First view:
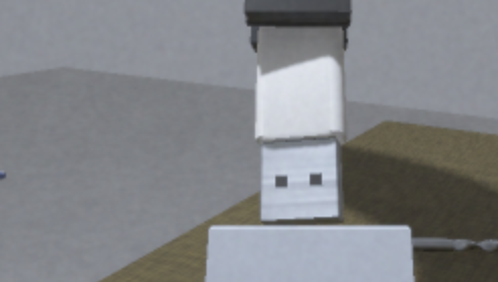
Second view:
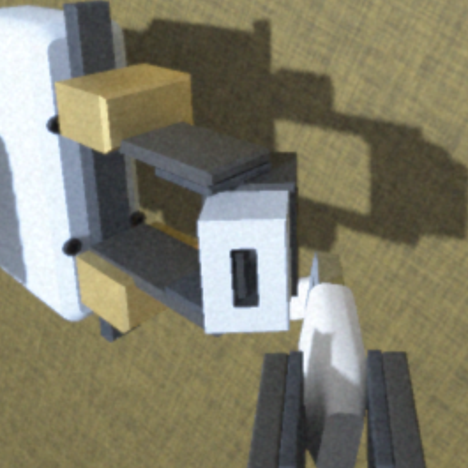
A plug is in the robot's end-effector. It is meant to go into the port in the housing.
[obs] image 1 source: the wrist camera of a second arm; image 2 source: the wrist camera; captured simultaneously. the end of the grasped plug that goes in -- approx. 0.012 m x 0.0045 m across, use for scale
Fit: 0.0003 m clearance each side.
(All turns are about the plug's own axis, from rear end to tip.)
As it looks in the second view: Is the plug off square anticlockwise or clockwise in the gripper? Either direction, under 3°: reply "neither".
clockwise
